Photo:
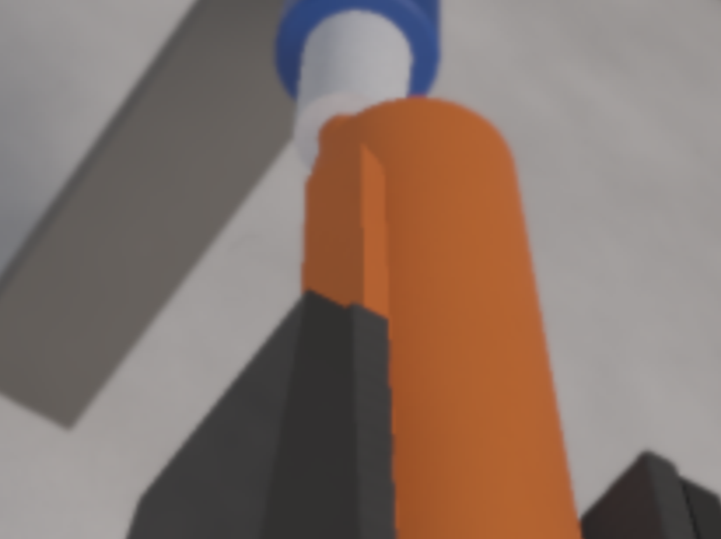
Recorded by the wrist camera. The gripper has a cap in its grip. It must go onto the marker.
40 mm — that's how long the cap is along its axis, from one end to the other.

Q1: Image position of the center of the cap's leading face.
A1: (413, 182)
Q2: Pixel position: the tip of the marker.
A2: (339, 202)
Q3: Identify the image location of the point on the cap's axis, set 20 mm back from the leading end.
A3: (427, 375)
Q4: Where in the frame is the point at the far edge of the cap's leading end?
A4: (405, 266)
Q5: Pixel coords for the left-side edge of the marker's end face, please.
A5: (320, 200)
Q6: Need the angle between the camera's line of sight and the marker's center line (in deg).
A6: 33.8
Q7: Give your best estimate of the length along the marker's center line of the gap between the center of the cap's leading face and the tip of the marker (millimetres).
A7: 4.2
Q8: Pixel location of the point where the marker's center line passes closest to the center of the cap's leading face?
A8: (335, 233)
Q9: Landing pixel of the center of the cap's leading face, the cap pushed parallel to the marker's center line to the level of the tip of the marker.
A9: (415, 152)
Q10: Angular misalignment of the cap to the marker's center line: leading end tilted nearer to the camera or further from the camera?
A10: Nearer
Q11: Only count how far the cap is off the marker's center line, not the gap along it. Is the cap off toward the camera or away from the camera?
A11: toward the camera
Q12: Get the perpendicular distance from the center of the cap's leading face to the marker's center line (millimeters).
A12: 7.4
